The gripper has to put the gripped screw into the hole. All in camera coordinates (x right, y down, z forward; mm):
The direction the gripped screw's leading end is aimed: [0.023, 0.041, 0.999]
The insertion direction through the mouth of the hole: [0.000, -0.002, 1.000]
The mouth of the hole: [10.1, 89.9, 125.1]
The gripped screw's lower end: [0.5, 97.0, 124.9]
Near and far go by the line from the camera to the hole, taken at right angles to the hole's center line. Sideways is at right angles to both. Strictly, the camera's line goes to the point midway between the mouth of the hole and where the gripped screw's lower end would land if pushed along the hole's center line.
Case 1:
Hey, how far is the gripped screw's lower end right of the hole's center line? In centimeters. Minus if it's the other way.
-1.00
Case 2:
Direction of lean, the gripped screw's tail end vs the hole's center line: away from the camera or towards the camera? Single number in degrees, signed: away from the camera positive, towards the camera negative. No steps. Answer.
-3
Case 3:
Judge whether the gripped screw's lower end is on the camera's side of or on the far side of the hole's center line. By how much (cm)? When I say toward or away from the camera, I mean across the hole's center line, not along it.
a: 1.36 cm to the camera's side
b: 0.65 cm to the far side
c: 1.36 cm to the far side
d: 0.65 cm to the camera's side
b
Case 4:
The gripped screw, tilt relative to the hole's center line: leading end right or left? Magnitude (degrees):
1° right
